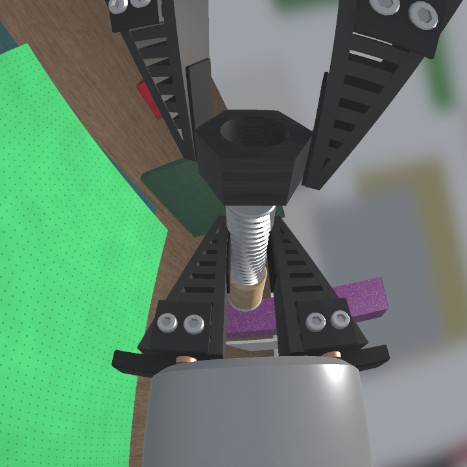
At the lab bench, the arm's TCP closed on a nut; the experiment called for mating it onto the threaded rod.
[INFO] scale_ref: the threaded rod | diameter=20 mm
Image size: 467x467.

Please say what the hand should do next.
It's lined up and straight, so push it straight on.
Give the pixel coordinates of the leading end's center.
[252, 173]
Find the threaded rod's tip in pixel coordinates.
[251, 197]
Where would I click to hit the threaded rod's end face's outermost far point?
[252, 182]
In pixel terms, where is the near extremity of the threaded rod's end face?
[250, 215]
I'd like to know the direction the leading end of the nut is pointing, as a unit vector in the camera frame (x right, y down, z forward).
[0.00, 0.64, 0.77]
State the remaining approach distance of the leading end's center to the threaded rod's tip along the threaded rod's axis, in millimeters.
11.6 mm
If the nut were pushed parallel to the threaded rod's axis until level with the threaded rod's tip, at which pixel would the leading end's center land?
[251, 197]
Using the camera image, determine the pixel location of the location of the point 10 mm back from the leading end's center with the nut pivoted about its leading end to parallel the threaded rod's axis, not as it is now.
[253, 148]
